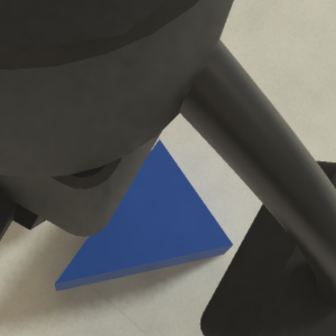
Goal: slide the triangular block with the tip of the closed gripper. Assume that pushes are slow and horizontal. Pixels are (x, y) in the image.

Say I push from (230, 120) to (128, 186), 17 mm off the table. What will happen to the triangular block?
It slides, and turns counterclockwise by about 40° (seen from above).
